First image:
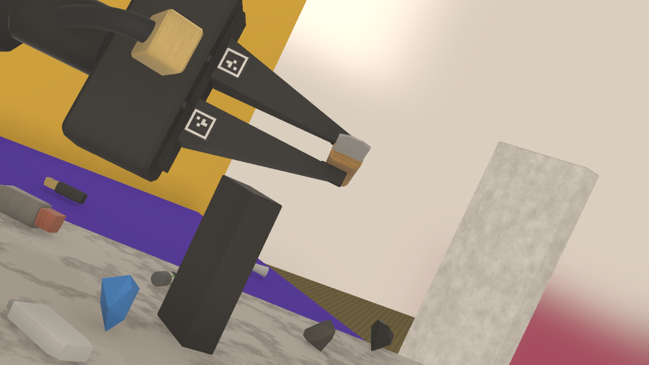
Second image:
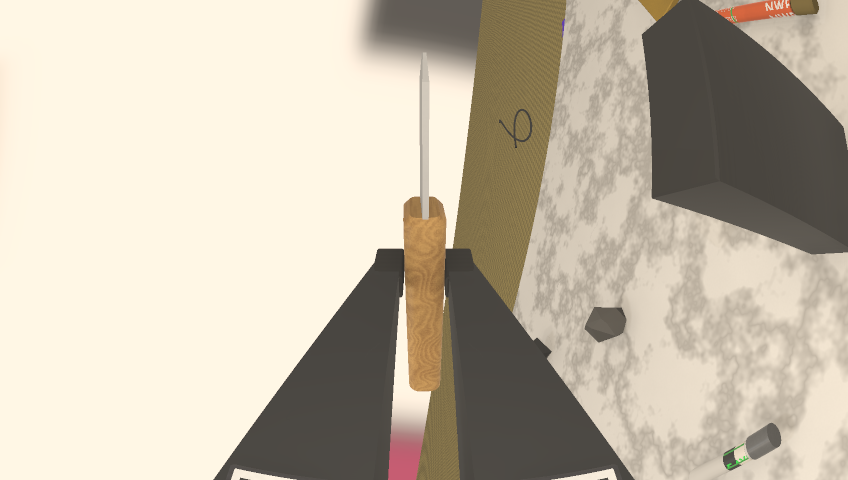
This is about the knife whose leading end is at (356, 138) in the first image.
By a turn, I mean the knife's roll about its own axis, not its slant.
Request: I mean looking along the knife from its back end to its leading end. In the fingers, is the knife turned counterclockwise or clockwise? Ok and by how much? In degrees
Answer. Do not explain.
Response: 2.6° clockwise
